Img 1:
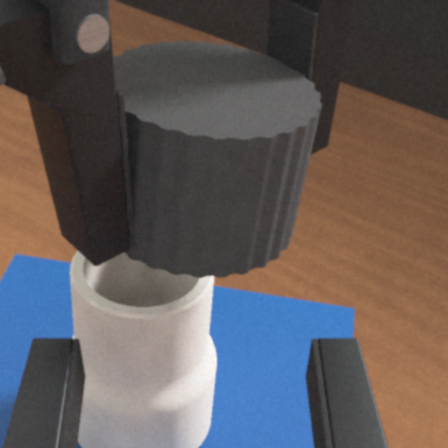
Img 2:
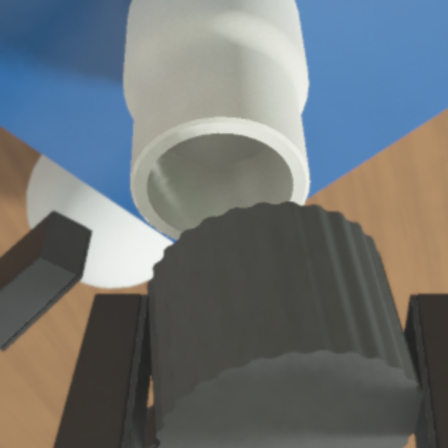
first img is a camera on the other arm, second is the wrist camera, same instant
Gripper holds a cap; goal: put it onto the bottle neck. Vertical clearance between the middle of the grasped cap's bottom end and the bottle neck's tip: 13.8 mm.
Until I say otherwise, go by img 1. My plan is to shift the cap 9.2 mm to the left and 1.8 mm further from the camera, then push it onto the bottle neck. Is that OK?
No. Swing the cap's rear end 3° to the left and 3° nearer to the camera, pivoting on its leading end. Then make that move, and slide it straight on.
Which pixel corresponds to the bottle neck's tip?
x=142, y=266
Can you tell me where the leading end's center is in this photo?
x=194, y=216
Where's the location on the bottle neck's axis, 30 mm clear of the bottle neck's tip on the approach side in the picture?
x=144, y=128
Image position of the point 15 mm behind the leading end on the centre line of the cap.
x=204, y=141
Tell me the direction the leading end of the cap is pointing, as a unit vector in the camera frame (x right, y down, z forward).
[-0.11, 0.78, 0.62]
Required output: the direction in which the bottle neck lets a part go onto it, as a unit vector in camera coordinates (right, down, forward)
[-0.05, 0.75, 0.66]
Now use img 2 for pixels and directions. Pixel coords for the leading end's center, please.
x=265, y=286
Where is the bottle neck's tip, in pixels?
x=220, y=189
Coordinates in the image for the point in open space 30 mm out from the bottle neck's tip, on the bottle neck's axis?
x=227, y=347
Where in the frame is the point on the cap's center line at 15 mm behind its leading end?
x=280, y=368
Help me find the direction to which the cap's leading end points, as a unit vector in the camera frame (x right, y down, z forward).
[-0.15, -0.71, 0.69]
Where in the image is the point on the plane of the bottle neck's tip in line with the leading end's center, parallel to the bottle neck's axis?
x=260, y=220
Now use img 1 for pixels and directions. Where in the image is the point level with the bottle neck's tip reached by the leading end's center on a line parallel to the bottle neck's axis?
x=190, y=274
